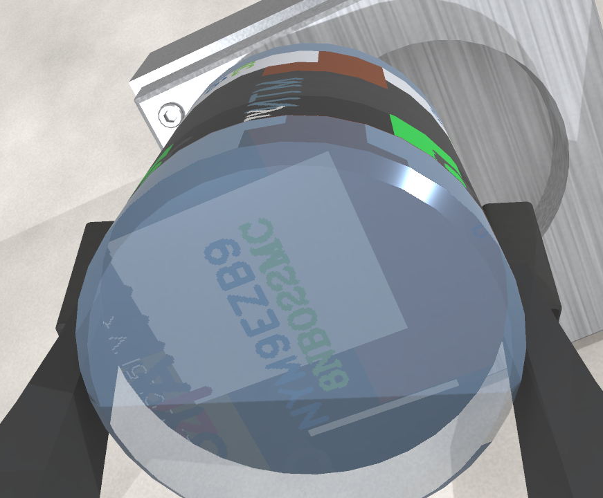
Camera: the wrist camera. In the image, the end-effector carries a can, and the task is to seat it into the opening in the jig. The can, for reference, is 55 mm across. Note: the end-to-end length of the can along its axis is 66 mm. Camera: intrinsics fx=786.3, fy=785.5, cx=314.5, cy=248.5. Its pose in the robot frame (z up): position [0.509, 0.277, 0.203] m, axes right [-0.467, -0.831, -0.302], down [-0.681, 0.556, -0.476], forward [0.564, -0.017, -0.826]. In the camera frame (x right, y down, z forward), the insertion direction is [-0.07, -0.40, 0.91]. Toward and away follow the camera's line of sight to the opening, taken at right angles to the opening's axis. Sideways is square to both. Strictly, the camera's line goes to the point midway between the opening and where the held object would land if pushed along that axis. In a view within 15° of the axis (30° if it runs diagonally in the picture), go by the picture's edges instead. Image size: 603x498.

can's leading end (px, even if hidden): (313, 183)
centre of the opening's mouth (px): (436, 177)
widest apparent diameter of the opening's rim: 273 px
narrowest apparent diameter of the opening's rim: 249 px
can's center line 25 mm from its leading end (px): (309, 233)
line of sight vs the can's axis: 20°
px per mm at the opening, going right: 4.8
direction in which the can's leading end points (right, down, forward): [0.02, -0.41, 0.91]
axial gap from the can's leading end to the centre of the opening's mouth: 9 mm
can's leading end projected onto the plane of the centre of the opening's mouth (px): (310, 169)
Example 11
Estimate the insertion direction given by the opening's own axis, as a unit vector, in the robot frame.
[0.82, -0.18, -0.54]
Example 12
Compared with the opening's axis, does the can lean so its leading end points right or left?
right
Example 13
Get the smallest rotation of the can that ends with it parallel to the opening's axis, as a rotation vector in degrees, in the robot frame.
[2, -2, 4]
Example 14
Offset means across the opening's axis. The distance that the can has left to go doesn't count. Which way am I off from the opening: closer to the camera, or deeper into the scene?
Closer to the camera.
